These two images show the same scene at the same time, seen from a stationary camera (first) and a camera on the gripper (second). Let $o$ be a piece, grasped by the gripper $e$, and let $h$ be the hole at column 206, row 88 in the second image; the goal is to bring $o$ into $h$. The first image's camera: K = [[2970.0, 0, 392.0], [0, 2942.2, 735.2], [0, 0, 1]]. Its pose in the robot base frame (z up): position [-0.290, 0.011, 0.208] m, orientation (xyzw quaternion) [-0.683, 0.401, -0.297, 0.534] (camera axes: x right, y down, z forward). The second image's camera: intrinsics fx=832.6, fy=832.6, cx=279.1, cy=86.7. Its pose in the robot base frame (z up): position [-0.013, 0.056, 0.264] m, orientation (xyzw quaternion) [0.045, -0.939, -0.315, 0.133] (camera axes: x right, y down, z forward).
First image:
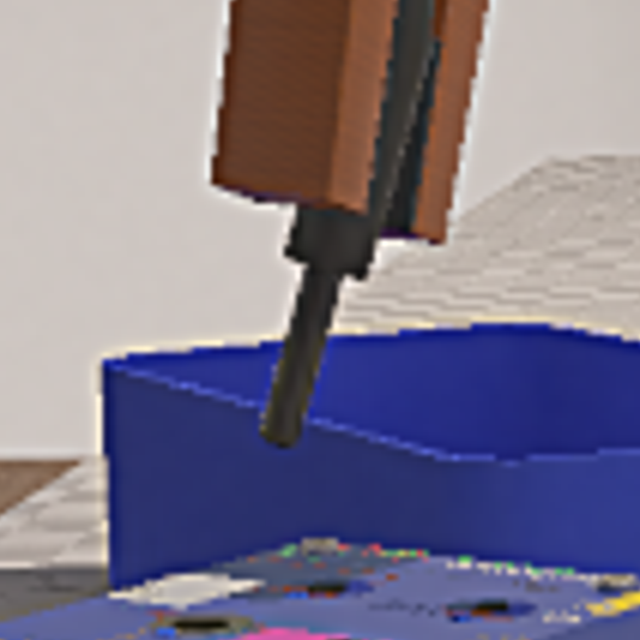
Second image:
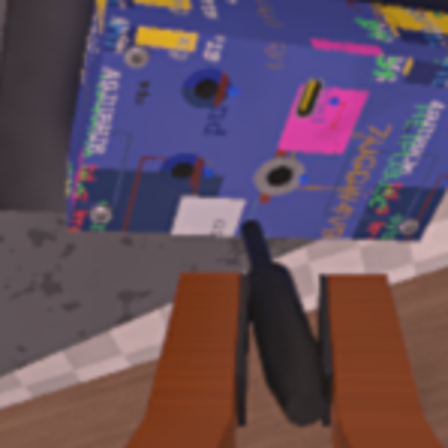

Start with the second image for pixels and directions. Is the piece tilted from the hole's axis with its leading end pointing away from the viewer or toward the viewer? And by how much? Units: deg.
Away, 17.3 degrees
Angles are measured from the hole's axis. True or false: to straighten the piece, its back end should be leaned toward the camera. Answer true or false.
false
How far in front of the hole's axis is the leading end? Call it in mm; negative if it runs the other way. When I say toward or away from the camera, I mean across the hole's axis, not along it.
-20.4
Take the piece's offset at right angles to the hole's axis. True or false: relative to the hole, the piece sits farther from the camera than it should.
True
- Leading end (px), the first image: (277, 443)
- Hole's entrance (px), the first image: (490, 609)
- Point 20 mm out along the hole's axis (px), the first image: (487, 406)
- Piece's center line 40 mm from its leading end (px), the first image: (387, 39)
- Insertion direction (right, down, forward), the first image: [0.02, 0.97, 0.25]
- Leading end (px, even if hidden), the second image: (250, 227)
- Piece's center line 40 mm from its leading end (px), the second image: (295, 374)
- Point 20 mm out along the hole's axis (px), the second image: (225, 163)
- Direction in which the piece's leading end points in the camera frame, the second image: [-0.18, -0.35, 0.92]
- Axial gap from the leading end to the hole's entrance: 16.4 mm
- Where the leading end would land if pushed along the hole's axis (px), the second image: (234, 165)
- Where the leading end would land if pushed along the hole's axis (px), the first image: (283, 607)
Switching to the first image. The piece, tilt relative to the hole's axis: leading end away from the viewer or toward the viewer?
Away
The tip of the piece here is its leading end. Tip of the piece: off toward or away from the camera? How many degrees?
Away, 4.7°
